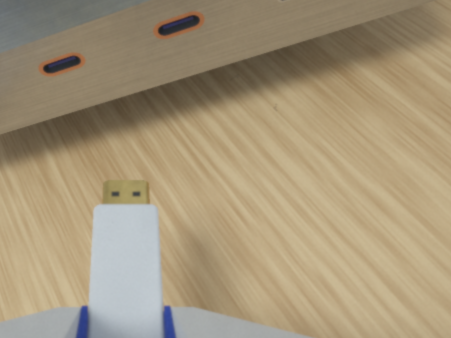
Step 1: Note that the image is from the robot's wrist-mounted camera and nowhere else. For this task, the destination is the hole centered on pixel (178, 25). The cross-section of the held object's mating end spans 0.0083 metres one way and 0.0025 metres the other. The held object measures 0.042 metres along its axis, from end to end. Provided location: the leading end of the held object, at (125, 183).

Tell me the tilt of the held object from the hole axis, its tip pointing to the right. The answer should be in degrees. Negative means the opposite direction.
3
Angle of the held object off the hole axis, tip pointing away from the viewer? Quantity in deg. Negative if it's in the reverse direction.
10
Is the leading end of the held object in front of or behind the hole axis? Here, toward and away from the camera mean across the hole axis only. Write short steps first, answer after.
Tip at (125, 183), hole at (178, 25)
Gap along the axis ≈ 33.7 mm
Pushed straight in, it lands at (113, 48)
Its miss has a component of 13.1 px away from the viewer
Scale that way ≈ 3.41 px/mm
Offset = 13.1 / 3.41 = 3.8 mm
=> Behind
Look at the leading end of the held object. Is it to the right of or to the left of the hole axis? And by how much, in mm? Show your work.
Tip at (125, 183), hole at (178, 25)
Gap along the axis ≈ 33.7 mm
Pushed straight in, it lands at (113, 48)
Its miss has a component of 67.7 px to the left
Scale that way ≈ 4.7 px/mm
Offset = 67.7 / 4.7 = 14.4 mm
=> 14.4 mm left
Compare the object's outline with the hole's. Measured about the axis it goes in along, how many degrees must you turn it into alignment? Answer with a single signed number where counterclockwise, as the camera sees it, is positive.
+21 degrees
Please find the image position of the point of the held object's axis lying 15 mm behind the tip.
(125, 257)
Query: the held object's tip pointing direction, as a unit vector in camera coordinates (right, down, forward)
[0.00, -0.72, 0.70]
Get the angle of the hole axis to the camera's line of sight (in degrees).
44
